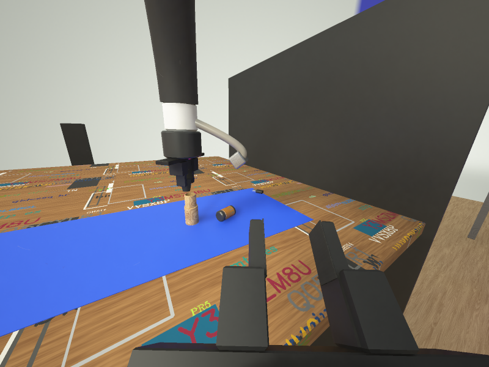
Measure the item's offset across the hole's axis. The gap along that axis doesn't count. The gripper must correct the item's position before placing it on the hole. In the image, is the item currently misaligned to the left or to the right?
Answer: To the left
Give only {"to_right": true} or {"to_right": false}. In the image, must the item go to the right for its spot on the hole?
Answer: {"to_right": true}
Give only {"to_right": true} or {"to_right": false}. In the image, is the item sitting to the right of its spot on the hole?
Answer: {"to_right": false}
